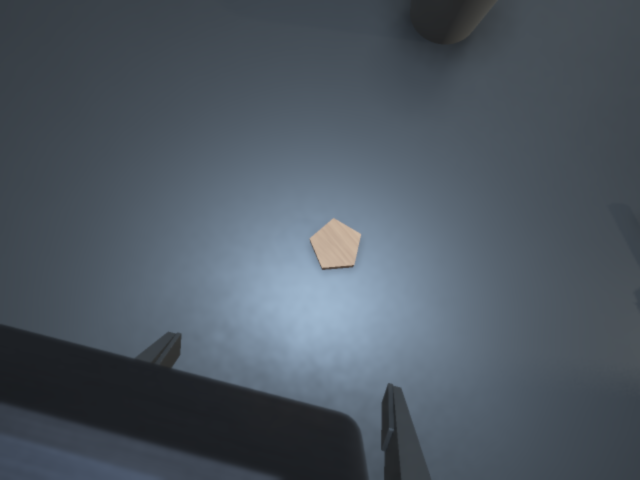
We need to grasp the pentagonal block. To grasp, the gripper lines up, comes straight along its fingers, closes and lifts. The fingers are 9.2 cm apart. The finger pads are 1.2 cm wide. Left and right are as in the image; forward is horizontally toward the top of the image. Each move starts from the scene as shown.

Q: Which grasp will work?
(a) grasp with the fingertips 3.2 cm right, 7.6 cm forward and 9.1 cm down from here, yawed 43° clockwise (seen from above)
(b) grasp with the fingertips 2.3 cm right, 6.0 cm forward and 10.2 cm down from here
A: (b)
